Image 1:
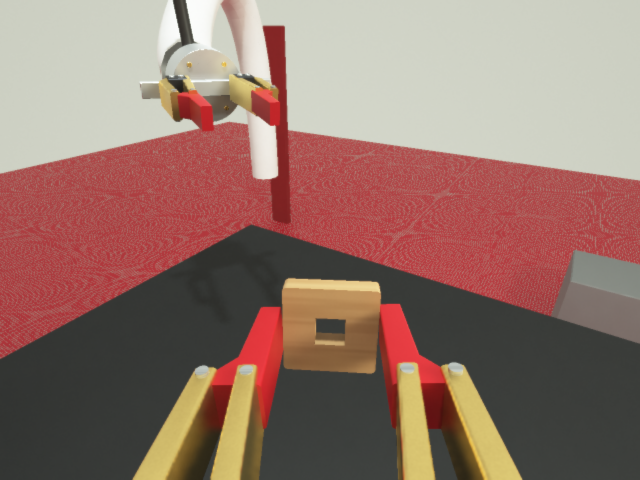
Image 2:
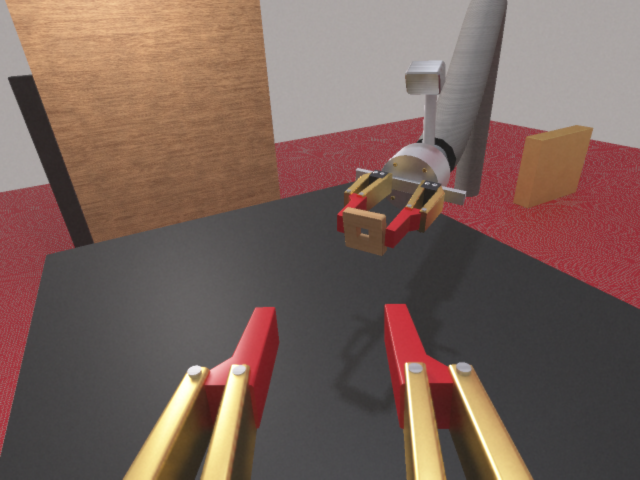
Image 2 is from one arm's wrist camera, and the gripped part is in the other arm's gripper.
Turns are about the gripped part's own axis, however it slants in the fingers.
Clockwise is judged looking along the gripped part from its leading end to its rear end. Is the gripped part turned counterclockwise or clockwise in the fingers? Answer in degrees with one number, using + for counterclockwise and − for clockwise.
4
